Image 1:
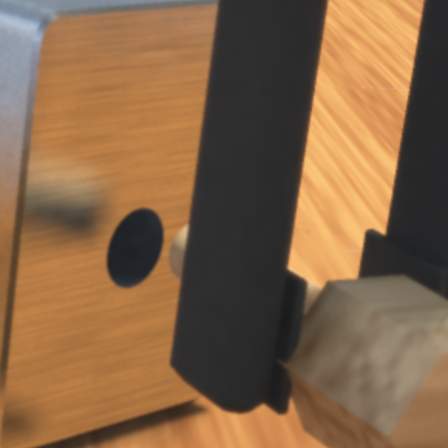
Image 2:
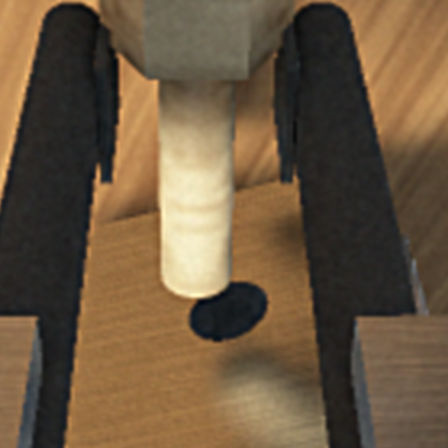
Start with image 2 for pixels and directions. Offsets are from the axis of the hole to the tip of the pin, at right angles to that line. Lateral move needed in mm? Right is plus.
2.5 mm
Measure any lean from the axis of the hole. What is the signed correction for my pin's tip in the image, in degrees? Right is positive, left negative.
18°
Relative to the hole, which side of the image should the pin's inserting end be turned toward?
Right
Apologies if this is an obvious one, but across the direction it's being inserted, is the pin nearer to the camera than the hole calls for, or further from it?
nearer
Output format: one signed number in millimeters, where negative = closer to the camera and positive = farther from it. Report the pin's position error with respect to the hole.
-2.0
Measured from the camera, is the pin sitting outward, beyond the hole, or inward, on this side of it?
Inward
